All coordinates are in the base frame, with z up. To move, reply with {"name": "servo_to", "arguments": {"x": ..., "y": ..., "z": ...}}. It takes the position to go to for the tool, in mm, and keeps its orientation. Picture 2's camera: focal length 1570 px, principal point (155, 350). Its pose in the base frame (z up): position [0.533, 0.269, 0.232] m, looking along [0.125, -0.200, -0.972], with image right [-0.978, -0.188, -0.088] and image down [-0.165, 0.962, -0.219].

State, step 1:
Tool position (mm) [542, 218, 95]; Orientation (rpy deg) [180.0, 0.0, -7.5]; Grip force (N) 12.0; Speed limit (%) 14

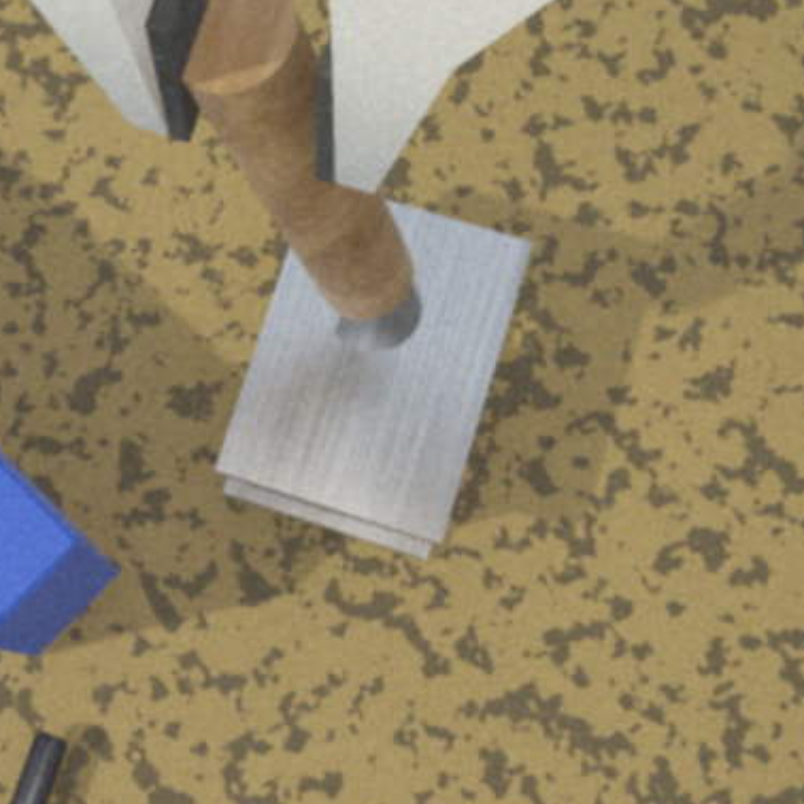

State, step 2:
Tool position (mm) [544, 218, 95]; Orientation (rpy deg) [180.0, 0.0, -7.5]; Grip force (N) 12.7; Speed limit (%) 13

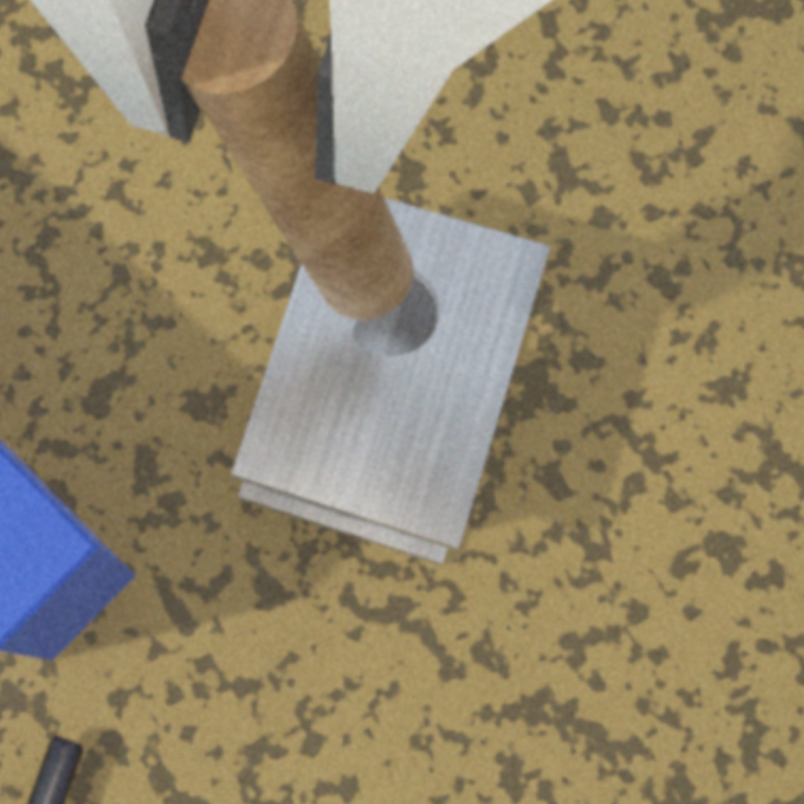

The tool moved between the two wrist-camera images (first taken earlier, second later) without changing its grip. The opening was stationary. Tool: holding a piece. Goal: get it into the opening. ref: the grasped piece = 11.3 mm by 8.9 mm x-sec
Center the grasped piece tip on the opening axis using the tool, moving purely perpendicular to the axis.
{"name": "servo_to", "arguments": {"x": 540, "y": 214, "z": 95}}
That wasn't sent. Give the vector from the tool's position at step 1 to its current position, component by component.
[2, 0, 0]
